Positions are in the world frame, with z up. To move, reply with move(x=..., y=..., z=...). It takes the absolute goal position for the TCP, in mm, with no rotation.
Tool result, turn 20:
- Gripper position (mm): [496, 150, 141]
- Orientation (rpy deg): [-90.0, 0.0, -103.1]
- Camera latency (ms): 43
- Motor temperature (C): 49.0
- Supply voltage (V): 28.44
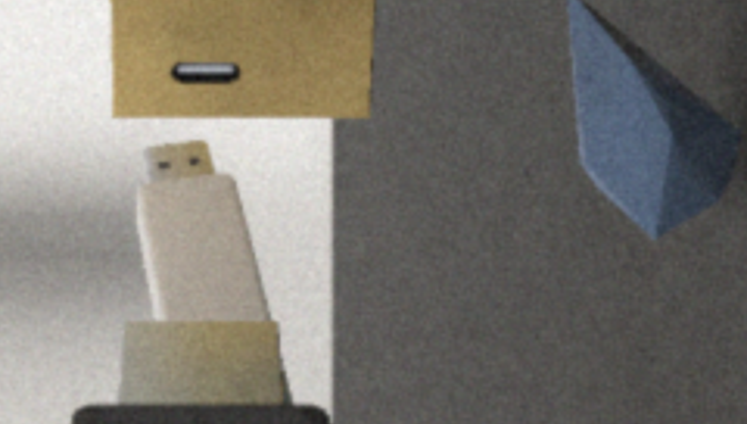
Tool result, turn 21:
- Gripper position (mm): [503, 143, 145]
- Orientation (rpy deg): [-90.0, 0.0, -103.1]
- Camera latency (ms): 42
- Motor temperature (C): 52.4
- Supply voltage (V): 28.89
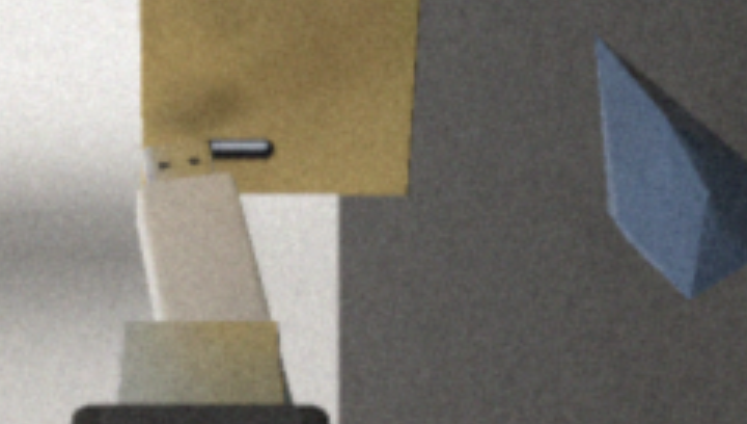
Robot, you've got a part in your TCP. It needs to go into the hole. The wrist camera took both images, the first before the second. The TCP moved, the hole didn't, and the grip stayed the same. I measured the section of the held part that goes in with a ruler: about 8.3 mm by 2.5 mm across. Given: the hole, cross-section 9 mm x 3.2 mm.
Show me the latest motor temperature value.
52.4 C
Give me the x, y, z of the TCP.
[503, 143, 145]
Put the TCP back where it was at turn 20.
move(x=496, y=150, z=141)
